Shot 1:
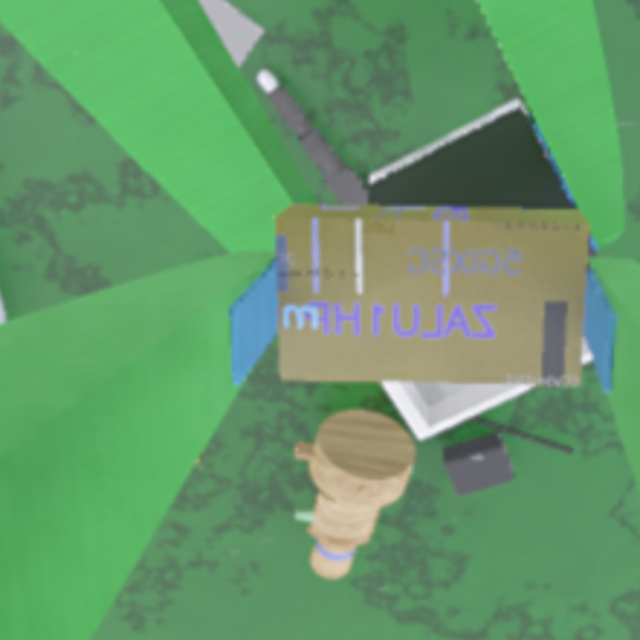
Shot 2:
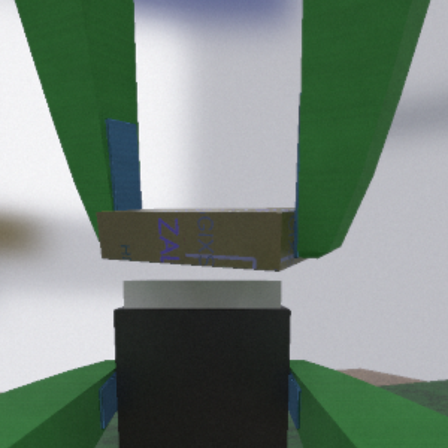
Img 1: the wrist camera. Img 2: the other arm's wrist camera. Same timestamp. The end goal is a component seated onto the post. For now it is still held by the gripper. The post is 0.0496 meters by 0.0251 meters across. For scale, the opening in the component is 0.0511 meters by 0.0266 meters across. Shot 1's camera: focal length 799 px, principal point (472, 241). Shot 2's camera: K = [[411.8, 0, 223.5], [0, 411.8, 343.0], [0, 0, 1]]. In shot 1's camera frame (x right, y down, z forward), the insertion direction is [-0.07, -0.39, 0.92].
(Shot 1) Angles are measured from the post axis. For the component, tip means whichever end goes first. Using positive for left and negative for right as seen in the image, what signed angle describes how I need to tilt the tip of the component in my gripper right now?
3°
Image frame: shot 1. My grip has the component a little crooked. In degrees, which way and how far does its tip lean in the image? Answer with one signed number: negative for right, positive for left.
-3°
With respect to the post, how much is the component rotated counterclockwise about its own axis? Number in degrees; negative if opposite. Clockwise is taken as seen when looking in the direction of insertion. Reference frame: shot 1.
-28
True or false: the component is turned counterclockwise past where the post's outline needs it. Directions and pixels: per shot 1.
False
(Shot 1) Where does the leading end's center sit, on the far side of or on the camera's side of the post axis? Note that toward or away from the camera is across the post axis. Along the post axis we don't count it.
camera's side
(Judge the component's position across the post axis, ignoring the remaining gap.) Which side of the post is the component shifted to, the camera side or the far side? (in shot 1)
The camera side, 20 mm.
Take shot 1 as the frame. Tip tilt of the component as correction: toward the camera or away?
As correction, the tip should be tilted 10° toward the camera.
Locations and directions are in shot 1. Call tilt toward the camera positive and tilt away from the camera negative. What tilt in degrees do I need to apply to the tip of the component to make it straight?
+10°
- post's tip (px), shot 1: (495, 347)
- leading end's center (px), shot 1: (434, 283)
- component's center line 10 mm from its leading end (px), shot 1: (432, 298)
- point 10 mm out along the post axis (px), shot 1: (500, 373)
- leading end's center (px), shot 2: (209, 257)
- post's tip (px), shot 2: (204, 280)
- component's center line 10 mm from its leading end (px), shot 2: (208, 220)
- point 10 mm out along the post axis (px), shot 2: (203, 250)
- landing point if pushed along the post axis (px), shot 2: (209, 281)
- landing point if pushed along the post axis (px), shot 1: (433, 268)
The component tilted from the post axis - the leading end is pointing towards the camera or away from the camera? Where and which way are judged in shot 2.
away
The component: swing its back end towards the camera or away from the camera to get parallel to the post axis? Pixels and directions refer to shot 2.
away
